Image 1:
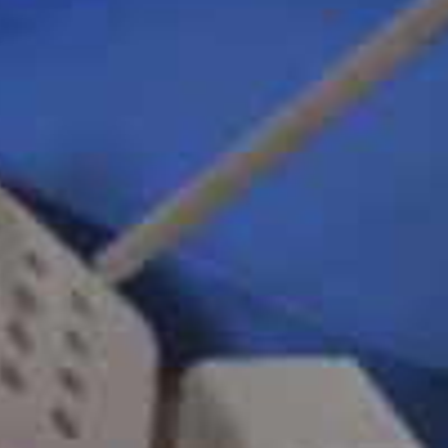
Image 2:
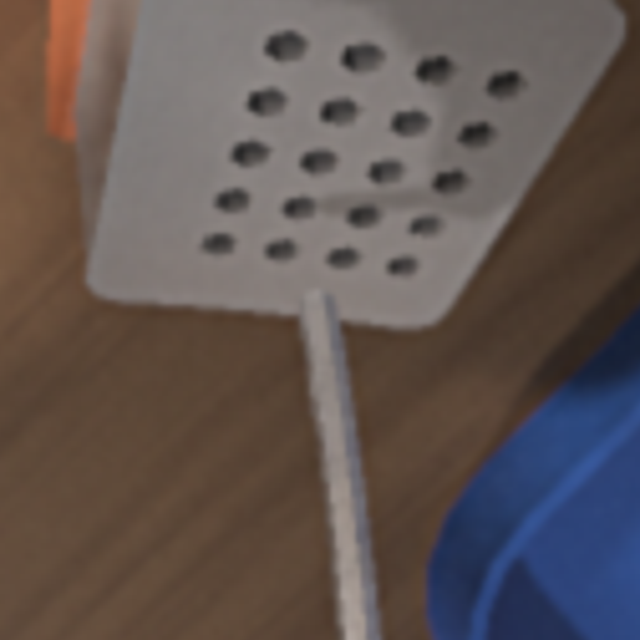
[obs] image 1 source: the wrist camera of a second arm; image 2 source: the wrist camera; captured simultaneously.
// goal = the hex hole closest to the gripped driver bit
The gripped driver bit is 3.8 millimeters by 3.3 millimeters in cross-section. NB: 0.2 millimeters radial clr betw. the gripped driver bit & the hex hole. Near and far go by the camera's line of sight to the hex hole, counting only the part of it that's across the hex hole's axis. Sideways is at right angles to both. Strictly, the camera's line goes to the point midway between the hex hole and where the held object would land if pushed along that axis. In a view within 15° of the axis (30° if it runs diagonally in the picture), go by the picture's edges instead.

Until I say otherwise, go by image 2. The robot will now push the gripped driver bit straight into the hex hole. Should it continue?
Yes. It's lined up and straight, so push it straight in.
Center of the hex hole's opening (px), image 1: [20, 336]
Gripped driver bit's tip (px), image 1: [105, 271]
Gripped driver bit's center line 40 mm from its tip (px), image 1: [420, 20]
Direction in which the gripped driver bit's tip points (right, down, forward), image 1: [-0.64, 0.59, 0.49]
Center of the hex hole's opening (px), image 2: [300, 208]
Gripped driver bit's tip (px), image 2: [316, 299]
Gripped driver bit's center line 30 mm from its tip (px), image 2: [352, 573]
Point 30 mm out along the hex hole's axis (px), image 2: [339, 456]
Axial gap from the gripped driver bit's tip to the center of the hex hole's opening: 11.9 mm
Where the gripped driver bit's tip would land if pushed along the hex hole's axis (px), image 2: [300, 208]
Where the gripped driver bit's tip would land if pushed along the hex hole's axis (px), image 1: [21, 336]
